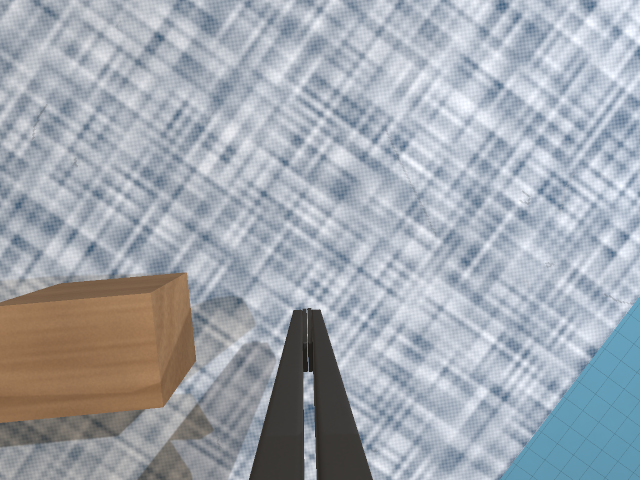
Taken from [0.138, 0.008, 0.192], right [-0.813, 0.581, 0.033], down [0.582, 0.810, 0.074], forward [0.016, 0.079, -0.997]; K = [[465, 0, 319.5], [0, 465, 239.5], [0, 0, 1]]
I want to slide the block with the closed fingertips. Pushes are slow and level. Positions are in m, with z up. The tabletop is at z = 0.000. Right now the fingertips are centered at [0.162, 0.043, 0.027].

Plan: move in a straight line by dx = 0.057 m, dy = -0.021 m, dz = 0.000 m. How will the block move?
It slides, and turns clockwise by about 25° (seen from above).

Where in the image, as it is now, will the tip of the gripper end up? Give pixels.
[142, 367]

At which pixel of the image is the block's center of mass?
[105, 337]

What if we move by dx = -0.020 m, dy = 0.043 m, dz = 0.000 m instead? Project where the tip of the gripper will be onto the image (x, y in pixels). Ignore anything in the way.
[419, 383]
